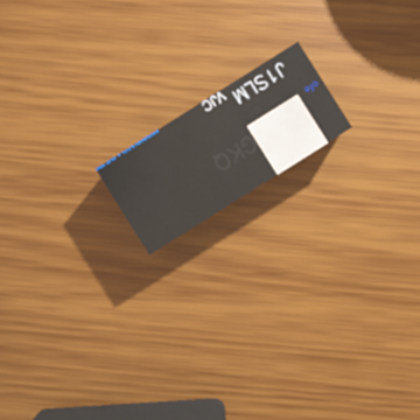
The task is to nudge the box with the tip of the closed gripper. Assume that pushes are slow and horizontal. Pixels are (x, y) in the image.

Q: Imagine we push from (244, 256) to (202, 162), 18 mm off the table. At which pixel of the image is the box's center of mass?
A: (223, 150)

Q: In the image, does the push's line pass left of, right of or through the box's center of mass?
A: Left of it

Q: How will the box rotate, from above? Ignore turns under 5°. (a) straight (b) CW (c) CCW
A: b
